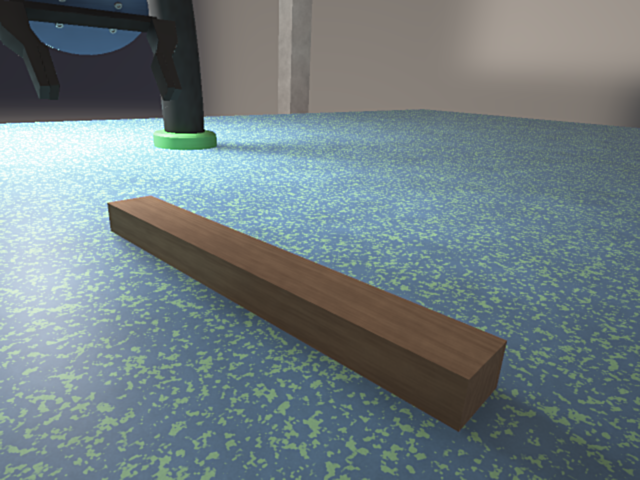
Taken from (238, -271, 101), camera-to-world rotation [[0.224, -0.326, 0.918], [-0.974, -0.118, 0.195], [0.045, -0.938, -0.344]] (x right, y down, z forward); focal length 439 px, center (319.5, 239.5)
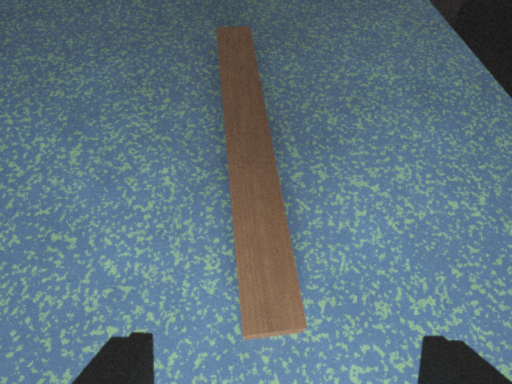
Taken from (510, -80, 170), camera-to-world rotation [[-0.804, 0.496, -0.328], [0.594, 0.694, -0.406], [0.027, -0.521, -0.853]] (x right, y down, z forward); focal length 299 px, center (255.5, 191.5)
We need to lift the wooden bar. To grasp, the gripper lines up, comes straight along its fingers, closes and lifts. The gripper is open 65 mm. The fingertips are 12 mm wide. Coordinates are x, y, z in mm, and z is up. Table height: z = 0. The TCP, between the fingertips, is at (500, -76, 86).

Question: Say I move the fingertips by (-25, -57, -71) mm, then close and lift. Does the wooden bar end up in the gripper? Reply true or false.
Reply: true

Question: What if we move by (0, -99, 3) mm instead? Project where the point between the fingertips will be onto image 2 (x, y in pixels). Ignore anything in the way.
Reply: (118, 113)

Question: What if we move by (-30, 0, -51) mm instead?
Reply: (327, 317)

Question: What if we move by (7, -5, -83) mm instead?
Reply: (250, 368)
